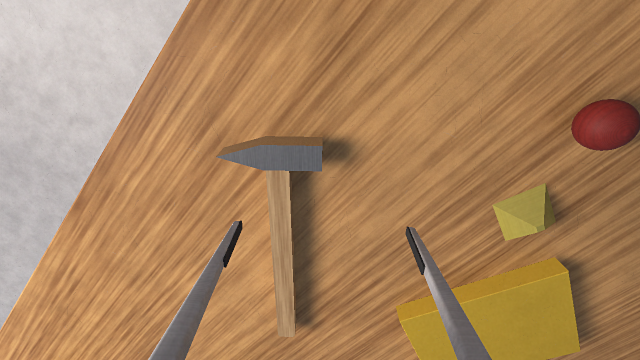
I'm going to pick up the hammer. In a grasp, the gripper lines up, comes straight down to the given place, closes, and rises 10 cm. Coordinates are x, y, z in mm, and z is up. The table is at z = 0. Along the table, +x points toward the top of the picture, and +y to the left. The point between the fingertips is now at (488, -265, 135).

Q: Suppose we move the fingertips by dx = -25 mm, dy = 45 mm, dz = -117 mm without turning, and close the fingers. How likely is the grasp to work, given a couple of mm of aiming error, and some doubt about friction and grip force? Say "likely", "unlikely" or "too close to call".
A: too close to call
